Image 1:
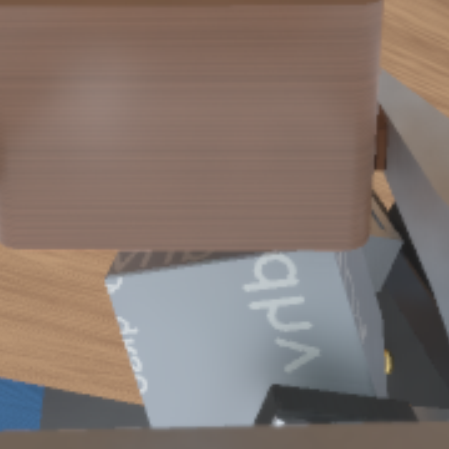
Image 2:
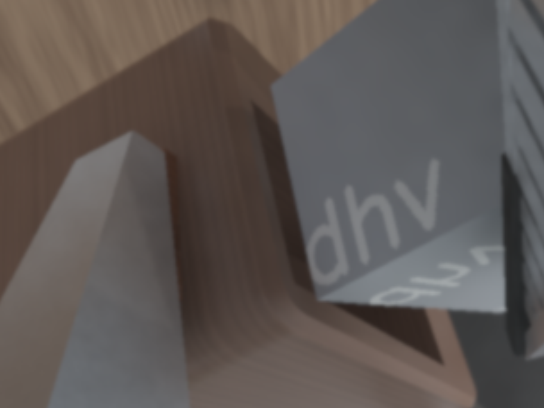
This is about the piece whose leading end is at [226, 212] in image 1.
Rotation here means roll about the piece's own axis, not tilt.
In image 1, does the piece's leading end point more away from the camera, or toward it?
Toward
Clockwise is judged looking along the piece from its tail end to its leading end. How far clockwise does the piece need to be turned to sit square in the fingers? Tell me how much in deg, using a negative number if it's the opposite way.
21.6
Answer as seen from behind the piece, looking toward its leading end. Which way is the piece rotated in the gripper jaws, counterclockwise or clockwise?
Counterclockwise
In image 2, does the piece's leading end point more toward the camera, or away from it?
Away
